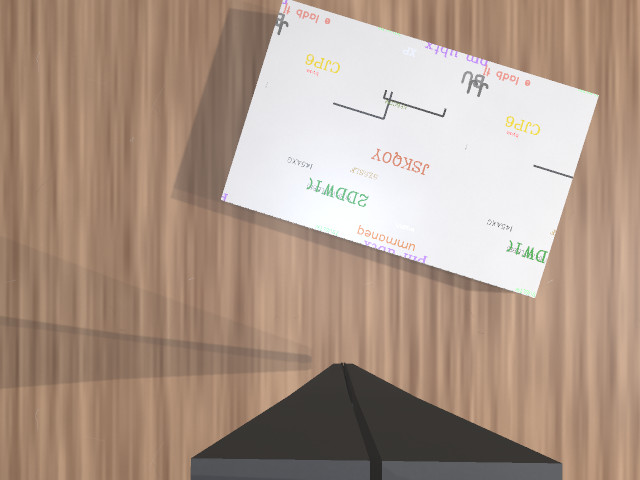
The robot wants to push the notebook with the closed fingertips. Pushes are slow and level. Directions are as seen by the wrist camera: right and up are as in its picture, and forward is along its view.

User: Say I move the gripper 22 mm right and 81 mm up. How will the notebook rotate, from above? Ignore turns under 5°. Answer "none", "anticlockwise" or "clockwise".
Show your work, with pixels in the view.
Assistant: The push goes from (342, 370) to (391, 189).
In the view, it goes mostly up.
The center of mass is at (405, 151).
The push's line passes through the center of mass.
Pushing up, through the center of mass, slides it with almost no turn.
Answer: none

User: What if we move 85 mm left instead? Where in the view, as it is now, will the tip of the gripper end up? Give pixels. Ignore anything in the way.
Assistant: (152, 370)
